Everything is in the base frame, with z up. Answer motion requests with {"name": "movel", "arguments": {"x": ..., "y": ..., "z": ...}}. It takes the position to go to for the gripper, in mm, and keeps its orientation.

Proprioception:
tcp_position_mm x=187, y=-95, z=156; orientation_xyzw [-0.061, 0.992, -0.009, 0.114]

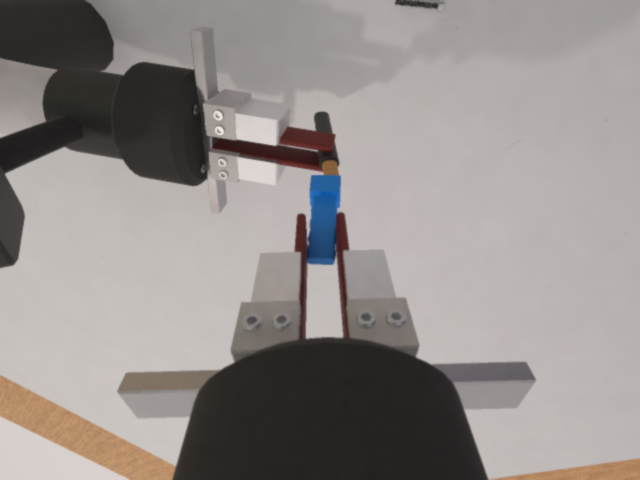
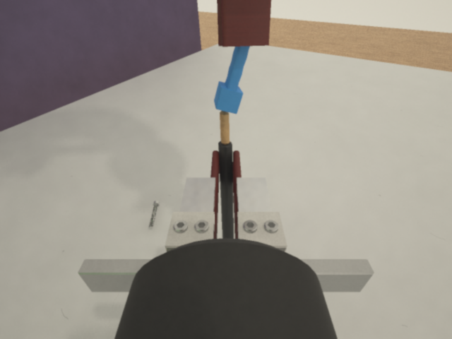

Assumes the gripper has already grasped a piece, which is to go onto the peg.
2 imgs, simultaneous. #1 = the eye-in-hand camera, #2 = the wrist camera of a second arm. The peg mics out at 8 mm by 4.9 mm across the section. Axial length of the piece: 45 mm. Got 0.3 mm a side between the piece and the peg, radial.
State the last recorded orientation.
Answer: [-0.061, 0.992, -0.009, 0.114]
